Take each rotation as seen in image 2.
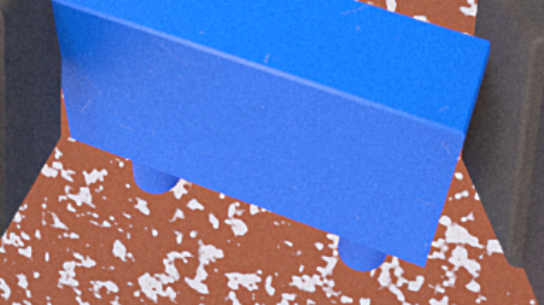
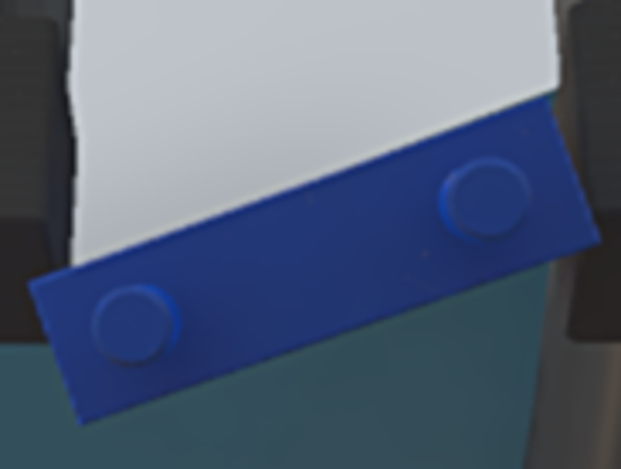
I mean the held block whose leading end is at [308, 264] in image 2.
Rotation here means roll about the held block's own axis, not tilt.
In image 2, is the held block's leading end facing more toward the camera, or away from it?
toward
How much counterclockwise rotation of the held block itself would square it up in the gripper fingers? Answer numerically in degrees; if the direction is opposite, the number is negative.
-19
